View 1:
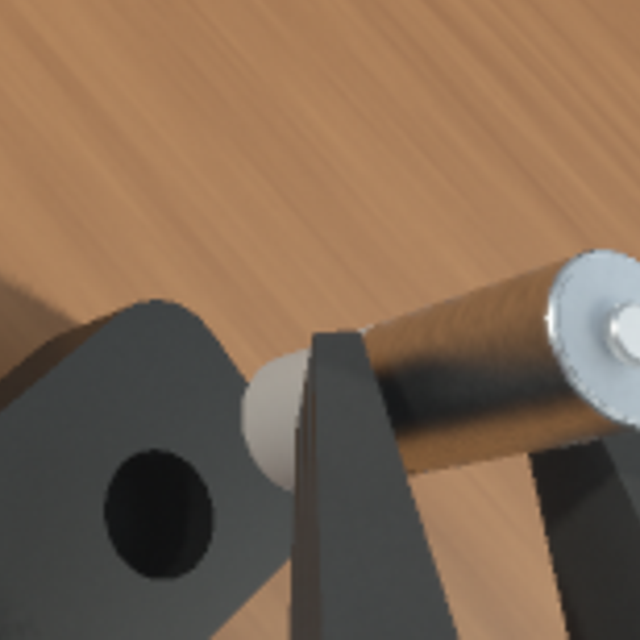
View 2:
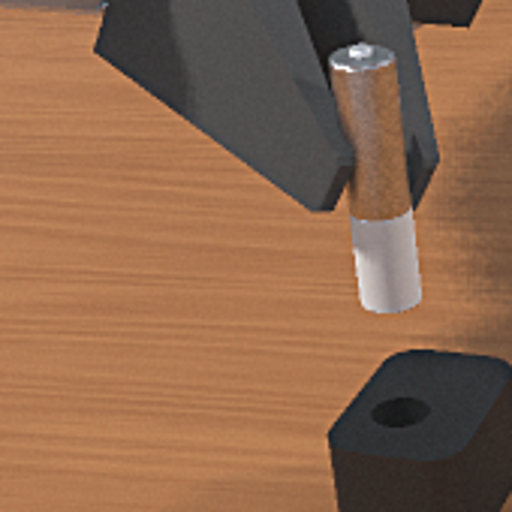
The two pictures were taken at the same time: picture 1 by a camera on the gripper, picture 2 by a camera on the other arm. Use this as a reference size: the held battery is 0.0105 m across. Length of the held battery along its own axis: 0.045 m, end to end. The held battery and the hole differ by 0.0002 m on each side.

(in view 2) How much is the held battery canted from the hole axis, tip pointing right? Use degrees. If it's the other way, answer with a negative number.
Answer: +0.5
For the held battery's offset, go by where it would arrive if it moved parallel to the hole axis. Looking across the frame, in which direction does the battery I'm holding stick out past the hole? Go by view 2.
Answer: To the right.
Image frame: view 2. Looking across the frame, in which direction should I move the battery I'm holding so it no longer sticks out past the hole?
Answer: To the left.
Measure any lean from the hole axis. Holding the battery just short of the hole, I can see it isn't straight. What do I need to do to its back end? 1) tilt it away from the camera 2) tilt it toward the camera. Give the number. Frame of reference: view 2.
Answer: 1
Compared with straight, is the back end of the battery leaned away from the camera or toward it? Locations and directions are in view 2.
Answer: Toward the camera
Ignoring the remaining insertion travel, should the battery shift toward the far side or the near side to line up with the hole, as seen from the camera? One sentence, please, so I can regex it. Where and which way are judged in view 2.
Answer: It should shift toward the far side.
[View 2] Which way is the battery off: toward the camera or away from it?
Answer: Toward the camera, 6.0 mm.
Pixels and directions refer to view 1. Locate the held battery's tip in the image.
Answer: [298, 424]
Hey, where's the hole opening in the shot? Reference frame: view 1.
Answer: [159, 514]
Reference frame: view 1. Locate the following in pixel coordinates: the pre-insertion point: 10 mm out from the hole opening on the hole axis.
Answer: [201, 509]
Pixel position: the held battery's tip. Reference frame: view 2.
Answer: [391, 300]
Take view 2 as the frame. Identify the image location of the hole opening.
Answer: [400, 412]
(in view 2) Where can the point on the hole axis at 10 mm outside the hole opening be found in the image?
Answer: [395, 365]
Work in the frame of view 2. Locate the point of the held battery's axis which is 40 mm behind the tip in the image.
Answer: [364, 79]
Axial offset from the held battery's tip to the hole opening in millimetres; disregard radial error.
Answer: 26.0 mm
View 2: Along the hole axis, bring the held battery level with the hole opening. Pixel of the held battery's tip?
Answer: [406, 428]
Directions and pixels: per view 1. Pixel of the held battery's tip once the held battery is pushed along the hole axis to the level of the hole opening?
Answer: [178, 448]
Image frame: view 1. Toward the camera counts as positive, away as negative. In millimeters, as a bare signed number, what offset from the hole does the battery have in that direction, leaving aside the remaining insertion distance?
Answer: -3.1
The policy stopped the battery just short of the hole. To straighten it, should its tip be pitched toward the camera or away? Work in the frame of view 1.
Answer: Its tip should be pitched away from the camera.
